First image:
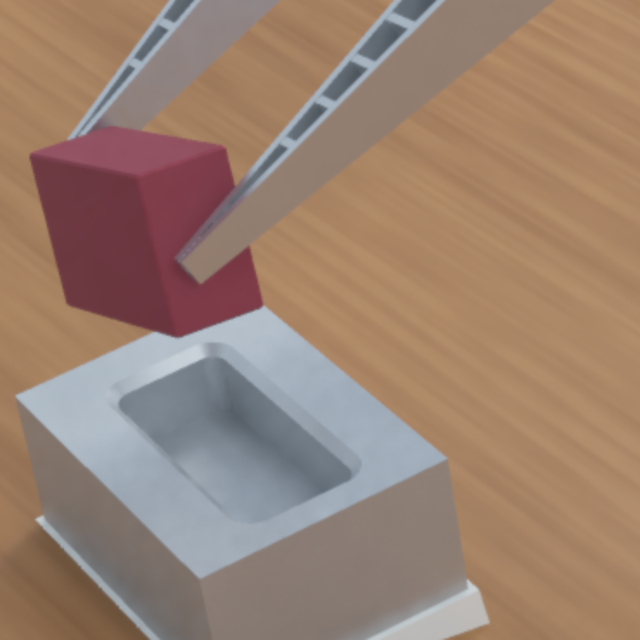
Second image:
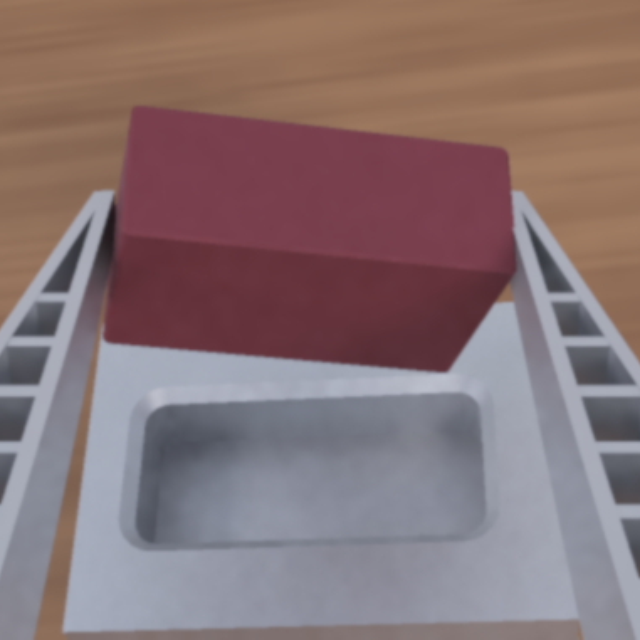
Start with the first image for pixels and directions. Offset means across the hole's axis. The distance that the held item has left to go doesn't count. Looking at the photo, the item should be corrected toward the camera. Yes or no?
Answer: No
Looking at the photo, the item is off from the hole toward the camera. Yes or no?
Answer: Yes
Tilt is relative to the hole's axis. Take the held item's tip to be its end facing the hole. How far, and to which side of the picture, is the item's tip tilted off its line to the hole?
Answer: 2.2° to the right
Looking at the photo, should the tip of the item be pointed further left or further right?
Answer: It should be pointed further left.
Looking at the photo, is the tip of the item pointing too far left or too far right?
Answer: It's pointing too far right.
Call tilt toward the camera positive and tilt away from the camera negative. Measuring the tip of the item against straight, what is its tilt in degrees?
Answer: +19.3°
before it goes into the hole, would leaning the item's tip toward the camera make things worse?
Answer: yes
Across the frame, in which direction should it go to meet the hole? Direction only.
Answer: right
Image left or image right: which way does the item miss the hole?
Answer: Image left
